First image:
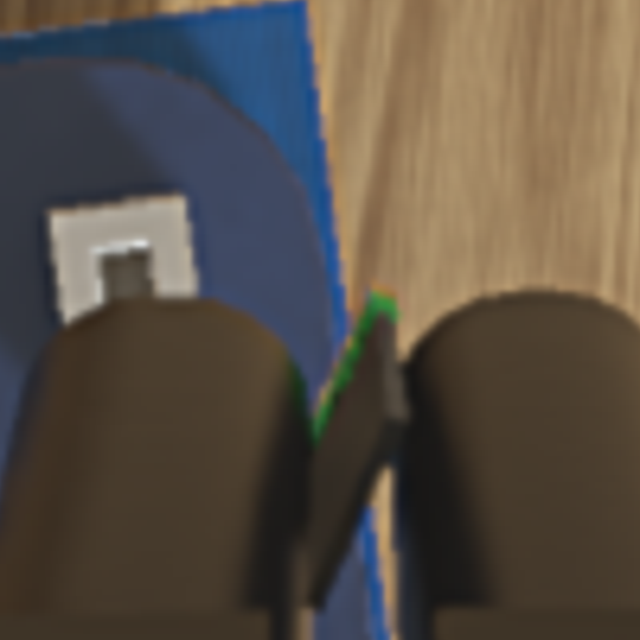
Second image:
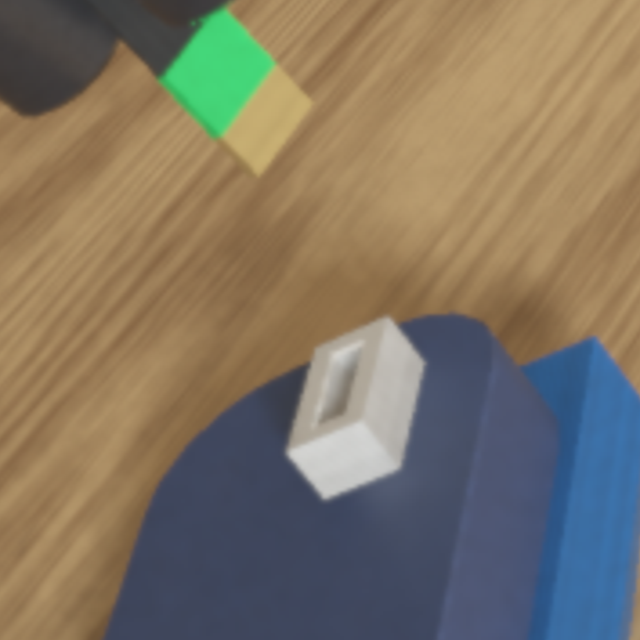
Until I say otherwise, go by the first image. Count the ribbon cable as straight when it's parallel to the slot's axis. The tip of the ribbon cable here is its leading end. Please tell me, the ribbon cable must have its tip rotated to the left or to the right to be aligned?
To the left.
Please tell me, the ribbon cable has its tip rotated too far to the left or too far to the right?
Too far to the right.
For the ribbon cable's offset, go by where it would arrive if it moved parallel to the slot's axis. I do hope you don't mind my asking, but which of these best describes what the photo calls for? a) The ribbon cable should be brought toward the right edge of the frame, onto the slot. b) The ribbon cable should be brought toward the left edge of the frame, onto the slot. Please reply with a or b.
b
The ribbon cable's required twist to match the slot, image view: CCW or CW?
CCW
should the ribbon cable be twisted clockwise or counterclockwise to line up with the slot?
counterclockwise
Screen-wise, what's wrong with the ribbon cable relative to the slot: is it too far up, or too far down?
It's too far up on the screen.
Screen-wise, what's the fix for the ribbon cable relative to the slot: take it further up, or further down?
Take it further down on the screen.
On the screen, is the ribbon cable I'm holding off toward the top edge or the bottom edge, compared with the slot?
top
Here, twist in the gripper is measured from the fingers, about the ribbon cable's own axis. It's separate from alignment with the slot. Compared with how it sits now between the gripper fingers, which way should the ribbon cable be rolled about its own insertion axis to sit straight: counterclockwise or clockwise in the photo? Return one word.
counterclockwise
